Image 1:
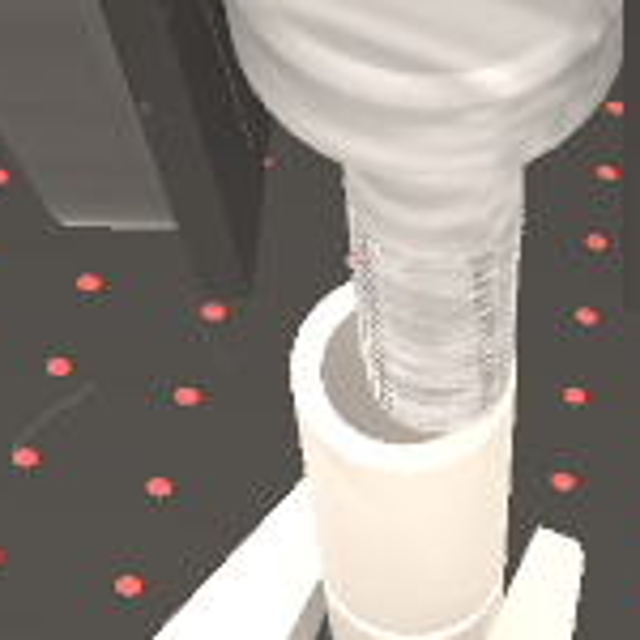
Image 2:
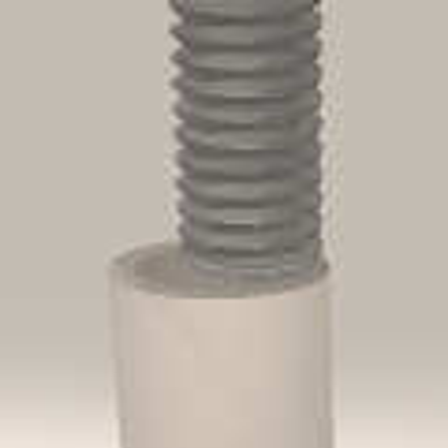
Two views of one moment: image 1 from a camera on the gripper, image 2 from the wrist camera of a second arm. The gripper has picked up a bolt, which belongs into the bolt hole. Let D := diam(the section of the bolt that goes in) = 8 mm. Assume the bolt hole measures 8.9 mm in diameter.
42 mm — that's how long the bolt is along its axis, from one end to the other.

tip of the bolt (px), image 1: (438, 366)
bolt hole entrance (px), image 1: (404, 369)
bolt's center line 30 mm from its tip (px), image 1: (431, 75)
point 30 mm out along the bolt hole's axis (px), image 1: (387, 36)
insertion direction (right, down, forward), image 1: [-0.08, 0.32, 0.94]
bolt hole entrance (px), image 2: (219, 267)
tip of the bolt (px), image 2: (250, 256)
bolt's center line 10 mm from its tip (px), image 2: (247, 63)
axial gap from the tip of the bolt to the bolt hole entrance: 0.4 mm
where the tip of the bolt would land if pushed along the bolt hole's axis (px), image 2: (251, 263)
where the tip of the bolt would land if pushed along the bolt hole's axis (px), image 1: (438, 370)
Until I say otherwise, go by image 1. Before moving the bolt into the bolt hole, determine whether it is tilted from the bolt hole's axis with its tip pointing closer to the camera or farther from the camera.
farther
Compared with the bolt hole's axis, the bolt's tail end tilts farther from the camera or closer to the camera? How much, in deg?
closer, 4°
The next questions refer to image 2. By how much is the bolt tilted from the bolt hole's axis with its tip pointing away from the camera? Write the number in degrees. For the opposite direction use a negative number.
4
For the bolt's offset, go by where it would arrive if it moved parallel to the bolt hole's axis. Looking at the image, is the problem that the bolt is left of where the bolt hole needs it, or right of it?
It's right of it.
